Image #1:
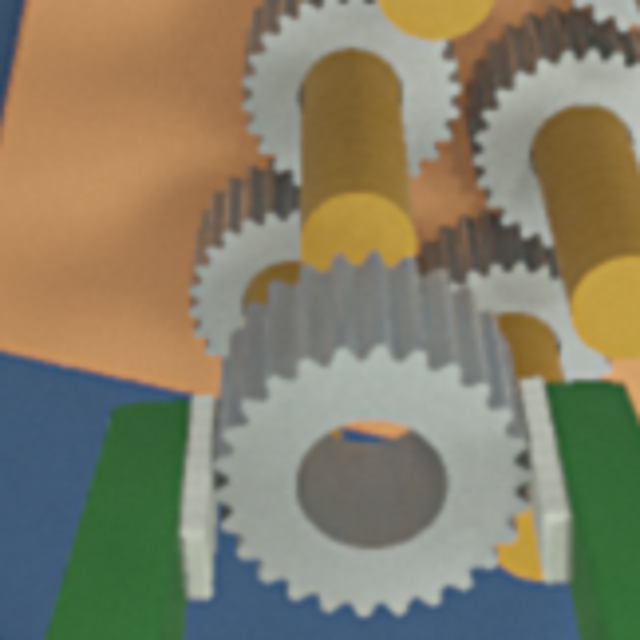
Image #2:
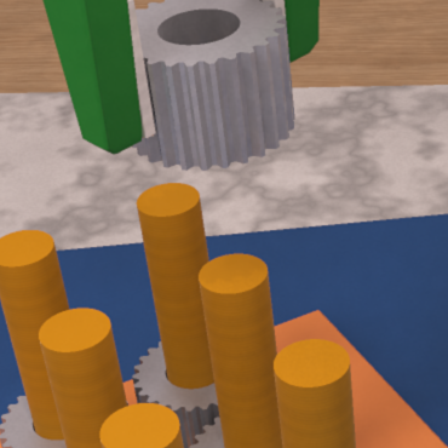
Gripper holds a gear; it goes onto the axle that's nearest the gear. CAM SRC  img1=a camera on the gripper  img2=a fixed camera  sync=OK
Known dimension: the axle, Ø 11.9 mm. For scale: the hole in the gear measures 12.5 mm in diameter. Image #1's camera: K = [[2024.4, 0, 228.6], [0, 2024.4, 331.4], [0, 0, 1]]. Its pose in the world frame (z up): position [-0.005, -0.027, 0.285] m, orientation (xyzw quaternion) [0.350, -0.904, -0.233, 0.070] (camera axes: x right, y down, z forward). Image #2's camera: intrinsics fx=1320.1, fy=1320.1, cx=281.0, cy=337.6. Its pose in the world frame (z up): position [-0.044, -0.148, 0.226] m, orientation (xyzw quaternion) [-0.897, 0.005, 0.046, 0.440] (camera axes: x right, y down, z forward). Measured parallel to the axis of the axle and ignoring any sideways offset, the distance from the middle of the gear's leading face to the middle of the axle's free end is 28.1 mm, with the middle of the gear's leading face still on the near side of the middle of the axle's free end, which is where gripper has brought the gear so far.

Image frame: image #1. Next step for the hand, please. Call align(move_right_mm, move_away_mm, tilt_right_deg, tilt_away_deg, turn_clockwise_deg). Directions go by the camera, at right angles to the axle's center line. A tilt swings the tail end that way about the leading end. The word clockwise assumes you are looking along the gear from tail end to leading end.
align(-0.2, 0.0, 0, 0, 0)
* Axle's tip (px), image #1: [357, 246]
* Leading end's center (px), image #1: [366, 383]
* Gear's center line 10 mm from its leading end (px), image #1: [369, 441]
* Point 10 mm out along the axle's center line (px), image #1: [359, 291]
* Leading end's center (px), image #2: [212, 127]
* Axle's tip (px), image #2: [233, 273]
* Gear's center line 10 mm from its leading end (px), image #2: [204, 69]
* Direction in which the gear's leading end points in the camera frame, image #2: [0.09, 0.79, 0.61]
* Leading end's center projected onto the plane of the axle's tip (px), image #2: [231, 273]
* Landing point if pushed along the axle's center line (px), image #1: [360, 246]
